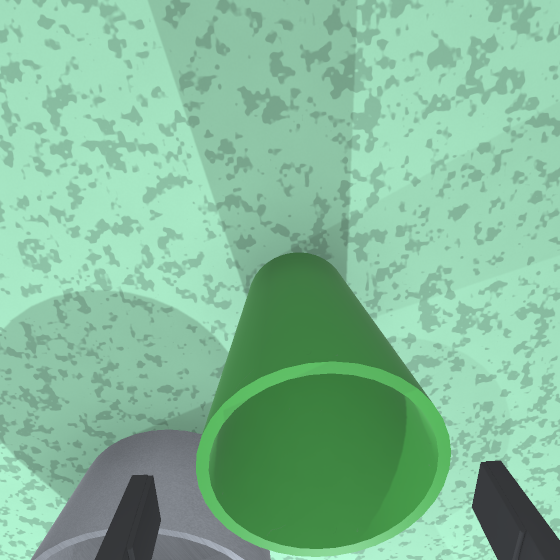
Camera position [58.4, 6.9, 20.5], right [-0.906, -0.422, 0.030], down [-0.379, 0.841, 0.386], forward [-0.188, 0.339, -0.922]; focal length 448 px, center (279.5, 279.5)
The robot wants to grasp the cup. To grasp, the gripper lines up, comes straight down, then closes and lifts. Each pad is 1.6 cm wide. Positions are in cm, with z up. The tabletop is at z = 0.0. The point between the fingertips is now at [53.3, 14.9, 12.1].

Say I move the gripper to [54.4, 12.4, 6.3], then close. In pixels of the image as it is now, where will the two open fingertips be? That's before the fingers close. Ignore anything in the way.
[187, 301] and [417, 293]

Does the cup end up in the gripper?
No.
